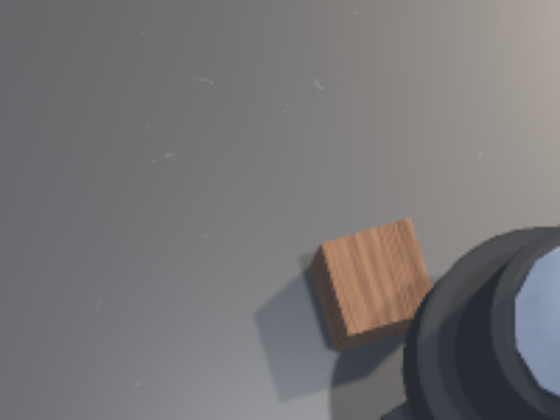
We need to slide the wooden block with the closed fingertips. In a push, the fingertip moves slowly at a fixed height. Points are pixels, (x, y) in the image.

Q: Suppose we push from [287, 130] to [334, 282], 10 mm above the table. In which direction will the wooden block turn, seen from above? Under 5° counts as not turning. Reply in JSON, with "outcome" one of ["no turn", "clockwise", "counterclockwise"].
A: {"outcome": "counterclockwise"}
